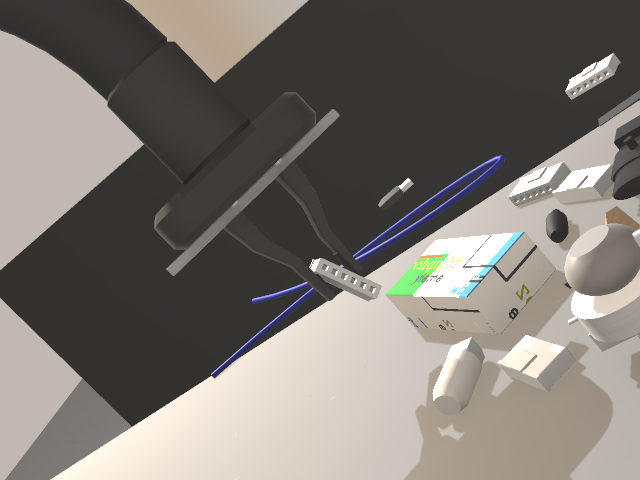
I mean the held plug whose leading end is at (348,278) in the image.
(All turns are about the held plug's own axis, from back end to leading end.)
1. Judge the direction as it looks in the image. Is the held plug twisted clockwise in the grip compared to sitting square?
no

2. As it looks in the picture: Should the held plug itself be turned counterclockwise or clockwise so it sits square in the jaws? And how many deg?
21° clockwise

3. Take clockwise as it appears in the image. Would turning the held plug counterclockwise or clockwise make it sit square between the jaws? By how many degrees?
21° clockwise
